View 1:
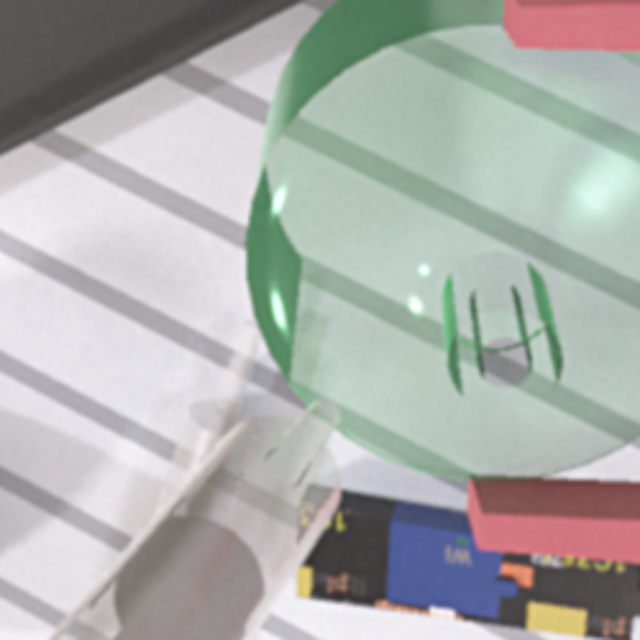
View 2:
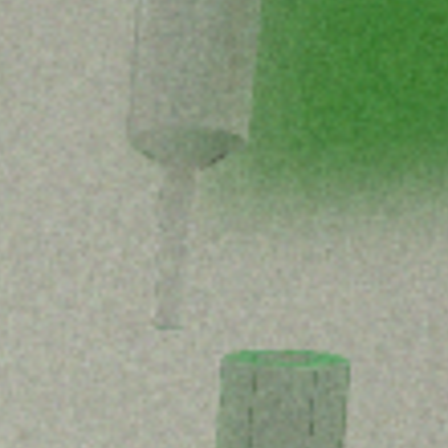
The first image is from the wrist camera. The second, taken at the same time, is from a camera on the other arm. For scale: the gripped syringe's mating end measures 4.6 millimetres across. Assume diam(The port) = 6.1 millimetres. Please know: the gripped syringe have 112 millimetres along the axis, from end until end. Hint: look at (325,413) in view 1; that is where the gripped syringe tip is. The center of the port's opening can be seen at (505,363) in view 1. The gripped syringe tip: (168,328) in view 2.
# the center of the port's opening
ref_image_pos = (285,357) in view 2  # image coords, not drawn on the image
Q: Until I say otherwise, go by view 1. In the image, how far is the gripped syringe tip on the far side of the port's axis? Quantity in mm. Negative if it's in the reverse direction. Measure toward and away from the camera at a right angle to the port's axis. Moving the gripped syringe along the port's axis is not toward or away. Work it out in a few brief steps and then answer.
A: View 1: tip at (325,413), port at (505,363)
View 2: tip at (168,328), port at (285,357)
Let g be the gap along the axis, d the offset away from view 1's camera, and s the offset to the right in view 1
s ≈ -20.3 mm
In view 1 it looks 3.0 mm out along the axis: 0.4 g + 0.91 d + 0.11 s = 3.0
In view 2 it looks 2.8 mm out along the axis: 0.99 g - 0.06 d - 0.13 s = 2.8
Solving: g = 0.5 mm, d = 5.5 mm
So: 5.5

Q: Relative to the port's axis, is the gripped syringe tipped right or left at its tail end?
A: Left

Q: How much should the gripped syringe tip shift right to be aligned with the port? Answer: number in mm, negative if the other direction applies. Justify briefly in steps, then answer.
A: Tip at (325,413), port at (505,363)
Gap along the axis ≈ 0.6 mm
Pushed straight in, it lands at (325,411)
Its miss has a component of 182.0 px left
Scale that way ≈ 8.97 px/mm
Offset = 182.0 / 8.97 = 20.3 mm
So: 20.3

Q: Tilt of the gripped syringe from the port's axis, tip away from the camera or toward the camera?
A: Away
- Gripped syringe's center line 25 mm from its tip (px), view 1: (266,491)
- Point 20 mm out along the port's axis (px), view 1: (518,441)
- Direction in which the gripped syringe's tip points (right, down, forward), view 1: [0.37, -0.19, 0.91]
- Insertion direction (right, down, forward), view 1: [0.16, -0.29, 0.94]
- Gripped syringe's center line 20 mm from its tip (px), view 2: (184,152)
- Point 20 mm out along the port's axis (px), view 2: (301,154)
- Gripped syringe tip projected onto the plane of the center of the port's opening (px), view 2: (168,333)
